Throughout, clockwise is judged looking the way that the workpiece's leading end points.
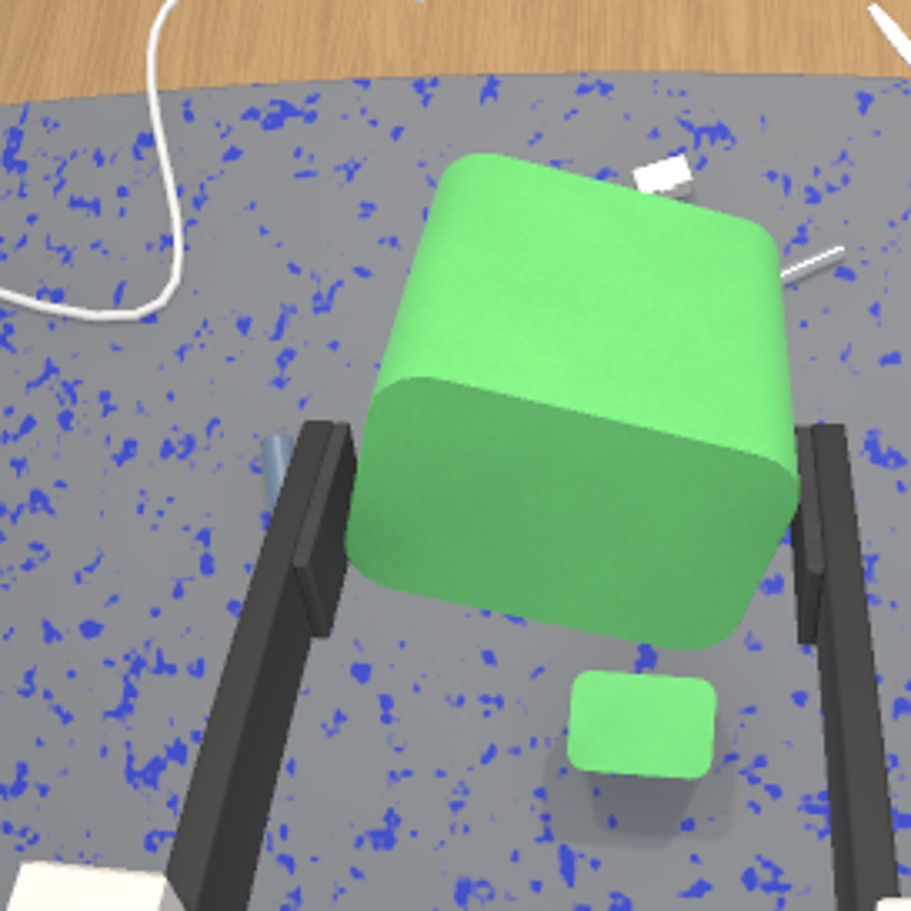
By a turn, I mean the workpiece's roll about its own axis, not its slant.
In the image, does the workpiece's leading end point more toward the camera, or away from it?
Away
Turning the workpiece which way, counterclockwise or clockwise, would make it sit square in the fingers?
Counterclockwise
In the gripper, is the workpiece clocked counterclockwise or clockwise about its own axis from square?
Clockwise
